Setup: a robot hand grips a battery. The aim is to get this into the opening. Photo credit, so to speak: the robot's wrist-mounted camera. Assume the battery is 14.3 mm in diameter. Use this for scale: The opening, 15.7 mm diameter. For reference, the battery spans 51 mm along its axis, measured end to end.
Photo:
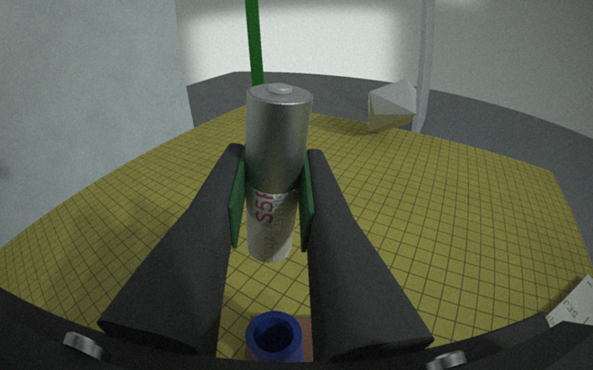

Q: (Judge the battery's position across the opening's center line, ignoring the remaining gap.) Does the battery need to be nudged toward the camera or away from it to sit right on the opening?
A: Toward it
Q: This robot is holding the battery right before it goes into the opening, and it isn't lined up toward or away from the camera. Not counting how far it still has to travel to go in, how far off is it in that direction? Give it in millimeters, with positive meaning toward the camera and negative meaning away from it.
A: -14.7 mm
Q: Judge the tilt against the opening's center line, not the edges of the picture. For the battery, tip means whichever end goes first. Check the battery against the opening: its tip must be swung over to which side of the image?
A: Right
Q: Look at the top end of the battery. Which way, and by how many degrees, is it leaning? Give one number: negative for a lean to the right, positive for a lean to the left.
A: -7.5°
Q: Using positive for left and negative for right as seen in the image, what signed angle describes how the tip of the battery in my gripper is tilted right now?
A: 7.5°
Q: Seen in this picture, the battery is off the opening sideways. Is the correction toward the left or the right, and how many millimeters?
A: Toward the left, 5.0 mm
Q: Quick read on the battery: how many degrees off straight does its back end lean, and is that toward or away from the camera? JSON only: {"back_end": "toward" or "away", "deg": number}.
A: {"back_end": "toward", "deg": 5.5}
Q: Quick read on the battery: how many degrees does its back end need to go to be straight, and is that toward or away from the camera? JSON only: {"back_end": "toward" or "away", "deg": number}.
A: {"back_end": "away", "deg": 5.5}
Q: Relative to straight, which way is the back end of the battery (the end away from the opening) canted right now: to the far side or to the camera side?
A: Camera side
